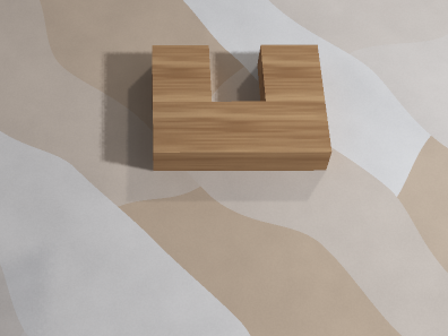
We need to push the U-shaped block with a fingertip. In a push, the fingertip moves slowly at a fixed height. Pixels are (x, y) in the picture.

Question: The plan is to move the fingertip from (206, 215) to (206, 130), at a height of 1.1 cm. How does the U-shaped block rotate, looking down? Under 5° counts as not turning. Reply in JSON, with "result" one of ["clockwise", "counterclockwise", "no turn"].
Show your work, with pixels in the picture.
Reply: In the picture, it goes mostly up.
The center of mass is at (237, 111).
The push's line passes left of the center of mass.
Pushing up, left of the center of mass, turns it clockwise.
Answer: {"result": "clockwise"}
